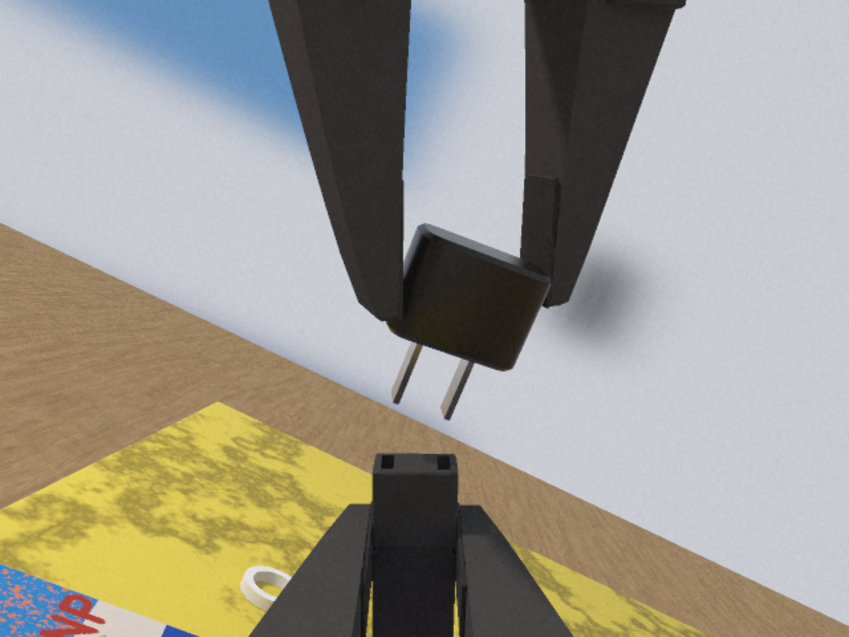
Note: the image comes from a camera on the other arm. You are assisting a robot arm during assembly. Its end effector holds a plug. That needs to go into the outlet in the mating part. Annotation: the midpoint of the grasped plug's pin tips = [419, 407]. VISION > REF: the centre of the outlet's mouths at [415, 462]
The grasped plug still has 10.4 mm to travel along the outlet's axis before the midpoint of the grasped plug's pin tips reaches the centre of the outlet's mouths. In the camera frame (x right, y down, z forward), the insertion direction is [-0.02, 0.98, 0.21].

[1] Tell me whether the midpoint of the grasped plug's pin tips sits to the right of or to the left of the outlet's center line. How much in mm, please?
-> 0.7 mm right

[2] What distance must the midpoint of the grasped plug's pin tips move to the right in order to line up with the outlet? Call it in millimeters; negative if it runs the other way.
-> -0.7

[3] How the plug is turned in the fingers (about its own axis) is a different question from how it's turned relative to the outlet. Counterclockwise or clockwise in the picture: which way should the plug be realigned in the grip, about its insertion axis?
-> counterclockwise

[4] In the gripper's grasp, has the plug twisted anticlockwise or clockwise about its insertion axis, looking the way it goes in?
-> Clockwise

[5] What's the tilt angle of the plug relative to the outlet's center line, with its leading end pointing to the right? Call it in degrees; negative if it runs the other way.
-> -20

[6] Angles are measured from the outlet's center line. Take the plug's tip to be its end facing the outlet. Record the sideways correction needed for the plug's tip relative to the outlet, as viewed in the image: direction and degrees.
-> Right, 20°

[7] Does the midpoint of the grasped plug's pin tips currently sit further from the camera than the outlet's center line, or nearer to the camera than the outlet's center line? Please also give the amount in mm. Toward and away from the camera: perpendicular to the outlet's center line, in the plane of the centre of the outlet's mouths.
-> 8.0 mm further

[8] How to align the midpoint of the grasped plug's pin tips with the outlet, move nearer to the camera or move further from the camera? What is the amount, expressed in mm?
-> 8.0 mm nearer

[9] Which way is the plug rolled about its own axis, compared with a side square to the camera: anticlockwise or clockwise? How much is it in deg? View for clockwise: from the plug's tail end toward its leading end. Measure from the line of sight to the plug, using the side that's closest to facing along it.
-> 15° anticlockwise

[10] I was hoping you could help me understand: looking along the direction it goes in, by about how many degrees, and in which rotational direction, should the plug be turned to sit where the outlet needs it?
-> 7° clockwise

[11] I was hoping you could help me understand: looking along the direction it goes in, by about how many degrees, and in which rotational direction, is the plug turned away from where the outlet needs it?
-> 7° counterclockwise

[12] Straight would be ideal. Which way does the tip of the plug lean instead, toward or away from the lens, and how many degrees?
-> Away from the lens, 3°

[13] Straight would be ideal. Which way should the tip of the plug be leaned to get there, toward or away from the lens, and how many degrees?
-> Toward the lens, 3°
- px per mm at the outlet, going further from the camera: 1.8
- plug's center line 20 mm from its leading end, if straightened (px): [421, 323]
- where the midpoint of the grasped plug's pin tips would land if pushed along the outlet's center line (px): [418, 448]
